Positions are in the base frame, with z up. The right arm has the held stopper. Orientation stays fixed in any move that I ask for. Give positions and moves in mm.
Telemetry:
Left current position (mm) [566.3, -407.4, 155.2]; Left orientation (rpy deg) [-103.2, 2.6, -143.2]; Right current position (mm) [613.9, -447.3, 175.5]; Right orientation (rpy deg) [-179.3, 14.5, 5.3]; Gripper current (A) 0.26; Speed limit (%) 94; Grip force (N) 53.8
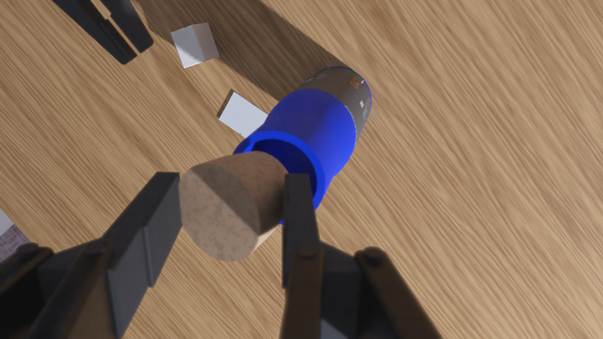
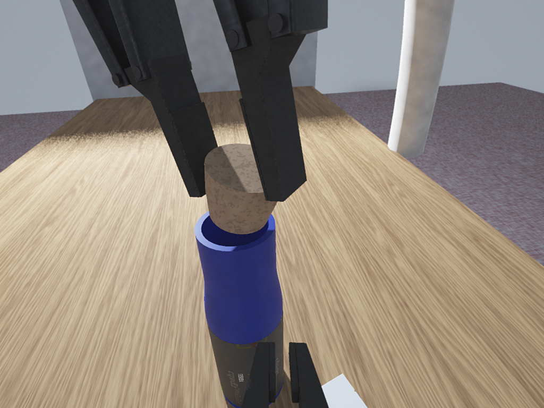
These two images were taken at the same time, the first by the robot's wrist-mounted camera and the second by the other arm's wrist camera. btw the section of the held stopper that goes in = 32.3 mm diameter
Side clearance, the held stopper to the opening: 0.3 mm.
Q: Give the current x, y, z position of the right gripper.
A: [613.9, -447.3, 175.5]
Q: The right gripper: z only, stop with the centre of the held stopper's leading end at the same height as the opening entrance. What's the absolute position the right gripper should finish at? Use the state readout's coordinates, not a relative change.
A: [613.9, -447.3, 167.4]
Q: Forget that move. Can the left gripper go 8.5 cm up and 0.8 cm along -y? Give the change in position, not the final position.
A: [0.0, -8.0, 85.0]
